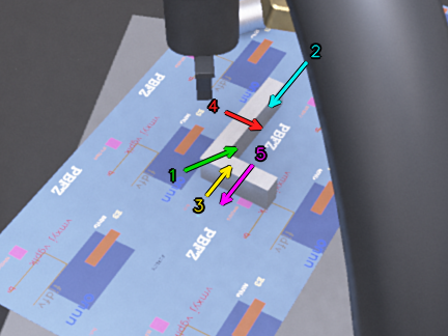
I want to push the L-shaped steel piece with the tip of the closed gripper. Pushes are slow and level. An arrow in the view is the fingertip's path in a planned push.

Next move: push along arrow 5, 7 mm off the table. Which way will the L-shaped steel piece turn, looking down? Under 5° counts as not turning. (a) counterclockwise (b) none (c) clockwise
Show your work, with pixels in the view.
The push goes from (252, 165) to (222, 203).
In the view, it goes mostly down.
The center of mass is at (244, 144). Projected to the push's height, it's at (244, 150).
The push's line passes right of the center of mass.
Pushing down, right of the center of mass, turns it clockwise.
Answer: c
